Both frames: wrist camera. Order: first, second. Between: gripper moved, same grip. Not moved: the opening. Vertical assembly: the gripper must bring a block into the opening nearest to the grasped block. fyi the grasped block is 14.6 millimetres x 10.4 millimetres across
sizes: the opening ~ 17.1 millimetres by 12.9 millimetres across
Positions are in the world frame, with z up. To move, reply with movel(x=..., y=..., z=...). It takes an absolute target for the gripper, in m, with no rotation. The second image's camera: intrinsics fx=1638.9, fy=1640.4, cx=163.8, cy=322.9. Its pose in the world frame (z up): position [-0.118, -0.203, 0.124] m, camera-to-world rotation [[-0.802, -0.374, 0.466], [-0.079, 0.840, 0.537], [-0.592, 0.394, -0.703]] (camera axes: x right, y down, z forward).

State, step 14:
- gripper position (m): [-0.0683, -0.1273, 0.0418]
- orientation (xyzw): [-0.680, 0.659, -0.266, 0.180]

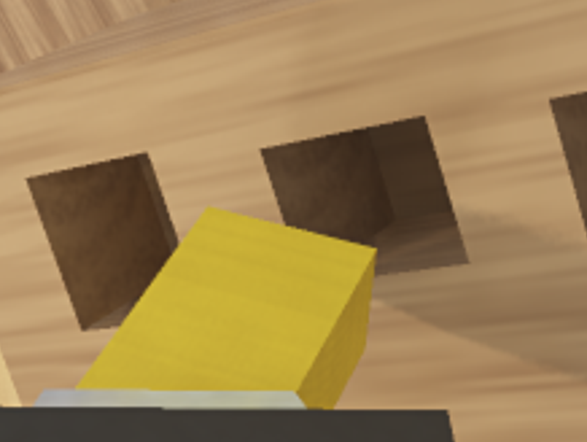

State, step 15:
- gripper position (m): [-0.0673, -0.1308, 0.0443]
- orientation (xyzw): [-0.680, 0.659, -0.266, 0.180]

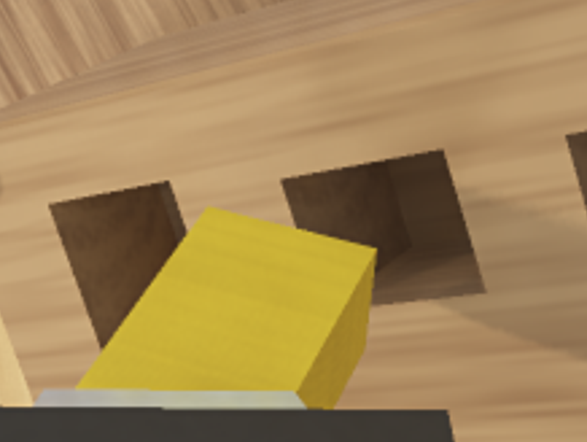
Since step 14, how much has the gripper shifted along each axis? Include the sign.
[0.0010, -0.0035, 0.0025]
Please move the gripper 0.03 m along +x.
movel(x=-0.0373, y=-0.1308, z=0.0443)
